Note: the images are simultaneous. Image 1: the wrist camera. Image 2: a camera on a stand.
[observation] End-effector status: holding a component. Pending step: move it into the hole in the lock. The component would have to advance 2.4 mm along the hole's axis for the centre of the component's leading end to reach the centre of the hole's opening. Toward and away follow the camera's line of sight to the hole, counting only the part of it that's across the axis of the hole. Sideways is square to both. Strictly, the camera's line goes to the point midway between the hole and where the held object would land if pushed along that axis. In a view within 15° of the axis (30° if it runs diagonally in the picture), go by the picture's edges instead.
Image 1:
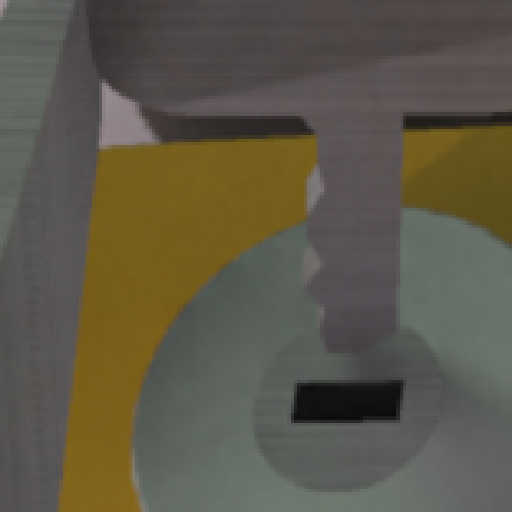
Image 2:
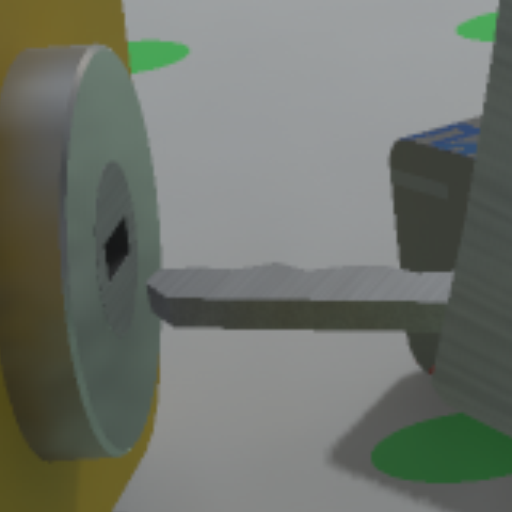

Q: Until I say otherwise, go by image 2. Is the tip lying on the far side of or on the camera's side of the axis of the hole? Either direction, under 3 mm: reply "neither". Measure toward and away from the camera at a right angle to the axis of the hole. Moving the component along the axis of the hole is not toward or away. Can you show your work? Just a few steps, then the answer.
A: Image 2: tip at (155, 290), hole at (116, 248)
Image 1: tip at (343, 336), hole at (347, 401)
Let g be the gap along the axis, d the offset away from image 2's camera, and s the offset downward in image 2
s ≈ 3.3 mm
In image 2 it looks 2.6 mm out along the axis: 0.97 g + 0.23 d = 2.6
In image 1 it looks 2.0 mm across the axis (right is positive): -0.61 d + 0.8 s = 2.0
Solving: g = 2.4 mm, d = 1.0 mm
=> neither

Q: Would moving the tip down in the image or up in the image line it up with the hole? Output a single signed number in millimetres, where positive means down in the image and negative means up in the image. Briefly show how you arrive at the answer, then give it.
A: Tip at (155, 290), hole at (116, 248)
Gap along the axis ≈ 2.4 mm
Pushed straight in, it lands at (121, 293)
Its miss has a component of 44.7 px down in the image
Scale that way ≈ 13.76 px/mm
Offset = 44.7 / 13.76 = 3.2 mm
=> -3.2

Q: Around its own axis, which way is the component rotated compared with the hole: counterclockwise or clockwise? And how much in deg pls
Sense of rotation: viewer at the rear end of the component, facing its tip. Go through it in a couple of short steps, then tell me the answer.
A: Across its tip, its midline runs from (151, 276) to (158, 305)
Matched to the hole, that would run from (153, 275) to (157, 306)
So it's rolled about 8° counterclockwise
=> 8° counterclockwise

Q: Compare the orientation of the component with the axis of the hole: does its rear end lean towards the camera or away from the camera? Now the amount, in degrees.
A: 17° towards
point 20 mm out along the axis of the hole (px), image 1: (248, 241)
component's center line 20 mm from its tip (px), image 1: (342, 178)
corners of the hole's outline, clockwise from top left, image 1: (296, 382), (404, 380), (399, 421), (290, 423)
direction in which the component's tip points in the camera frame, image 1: [0.01, 0.56, 0.83]
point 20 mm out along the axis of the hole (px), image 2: (390, 230)
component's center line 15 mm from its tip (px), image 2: (341, 293)
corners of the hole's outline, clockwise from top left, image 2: (124, 214), (129, 252), (108, 283), (103, 244)
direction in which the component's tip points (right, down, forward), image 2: [-0.95, 0.02, 0.30]
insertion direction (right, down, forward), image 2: [-1.00, 0.07, 0.01]
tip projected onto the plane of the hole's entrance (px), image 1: (354, 355)
